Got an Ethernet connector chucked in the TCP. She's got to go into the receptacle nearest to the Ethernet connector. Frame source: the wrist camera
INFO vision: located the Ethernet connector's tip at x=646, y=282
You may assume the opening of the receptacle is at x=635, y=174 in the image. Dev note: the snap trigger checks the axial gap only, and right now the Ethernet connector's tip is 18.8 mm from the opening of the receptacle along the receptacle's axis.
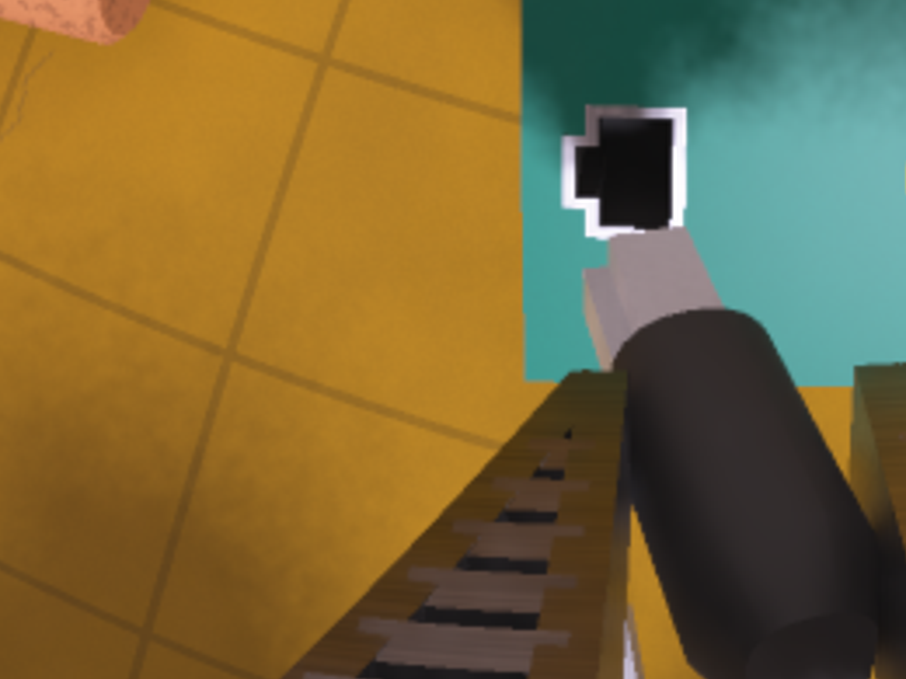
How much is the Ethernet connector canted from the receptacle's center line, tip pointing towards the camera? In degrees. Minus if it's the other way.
6
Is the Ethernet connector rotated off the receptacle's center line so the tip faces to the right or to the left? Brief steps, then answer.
Tip at x=646, y=282
30 mm back along its center line: x=745, y=522
If it were straight, that would be at x=634, y=494
The difference has a component of 115.0 px to the right
At about 15.2 px/mm, that's 115.0 / 15.2 = 7.6 mm
Its back end leans asin(7.6 / 30) = 15° that way, so its tip points to the left
Answer: Left
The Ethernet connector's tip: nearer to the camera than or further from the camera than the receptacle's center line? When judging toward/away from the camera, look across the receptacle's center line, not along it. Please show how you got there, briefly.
Tip at x=646, y=282, receptacle at x=635, y=174
Gap along the axis ≈ 18.8 mm
Pushed straight in, it lands at x=651, y=191
Its miss has a component of 15.7 px further from the camera
Scale that way ≈ 8.93 px/mm
Offset = 15.7 / 8.93 = 1.8 mm
Answer: Further
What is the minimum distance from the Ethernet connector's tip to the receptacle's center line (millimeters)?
2.5 mm
